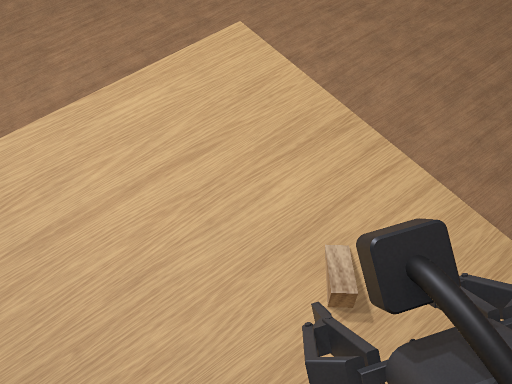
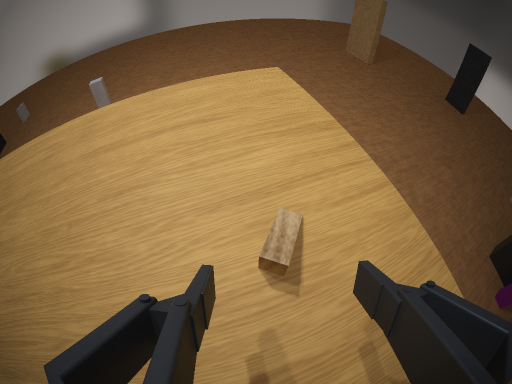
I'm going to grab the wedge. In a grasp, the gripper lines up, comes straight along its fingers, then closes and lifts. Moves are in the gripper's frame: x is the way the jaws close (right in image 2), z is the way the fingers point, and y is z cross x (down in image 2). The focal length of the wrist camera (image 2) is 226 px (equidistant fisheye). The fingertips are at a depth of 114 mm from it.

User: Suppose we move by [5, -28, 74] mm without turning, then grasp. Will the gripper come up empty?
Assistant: Yes.

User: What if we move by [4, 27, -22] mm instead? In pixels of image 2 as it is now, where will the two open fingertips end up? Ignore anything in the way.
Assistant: [221, 345] and [367, 334]

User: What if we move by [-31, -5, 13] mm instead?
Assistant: [167, 260] and [299, 263]

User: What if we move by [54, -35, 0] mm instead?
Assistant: [320, 219] and [434, 214]

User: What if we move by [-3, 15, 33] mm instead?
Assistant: [219, 276] and [330, 274]
